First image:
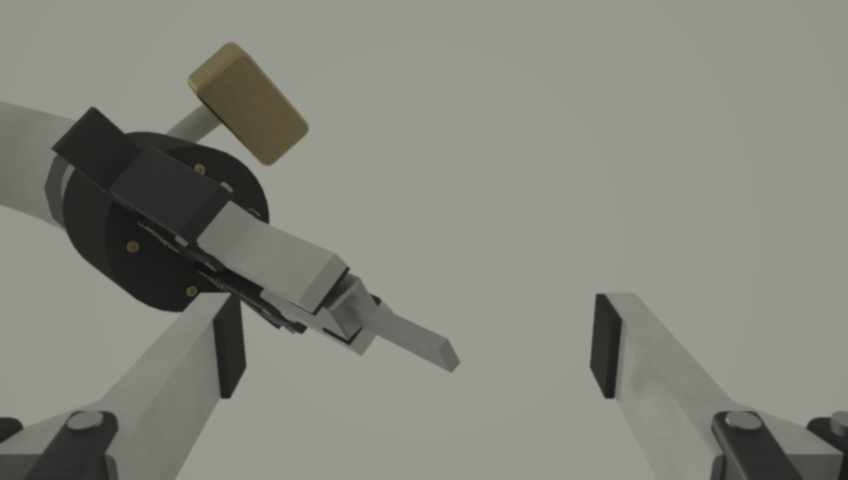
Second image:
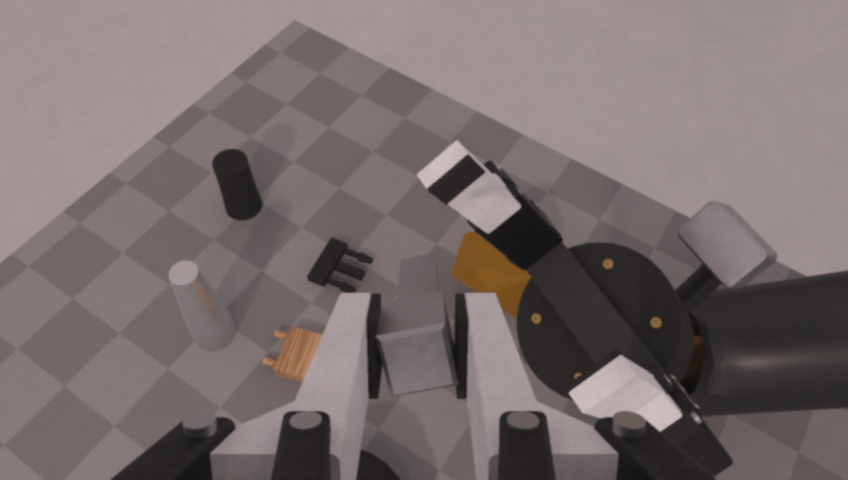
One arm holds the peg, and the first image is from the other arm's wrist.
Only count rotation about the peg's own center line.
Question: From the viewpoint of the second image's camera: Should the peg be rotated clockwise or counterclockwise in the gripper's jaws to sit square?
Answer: Clockwise
